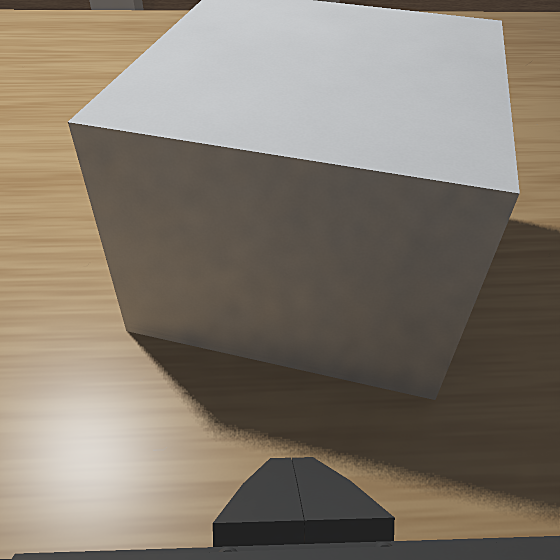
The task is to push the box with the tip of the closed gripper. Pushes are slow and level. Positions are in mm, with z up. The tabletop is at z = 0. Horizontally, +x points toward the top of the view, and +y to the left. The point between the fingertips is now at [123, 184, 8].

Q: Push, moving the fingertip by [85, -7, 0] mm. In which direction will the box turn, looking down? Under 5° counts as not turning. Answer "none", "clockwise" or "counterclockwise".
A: none

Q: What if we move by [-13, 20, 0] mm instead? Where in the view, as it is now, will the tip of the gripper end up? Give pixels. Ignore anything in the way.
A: [225, 519]

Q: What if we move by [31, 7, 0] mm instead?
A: [269, 393]

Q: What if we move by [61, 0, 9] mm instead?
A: [289, 314]
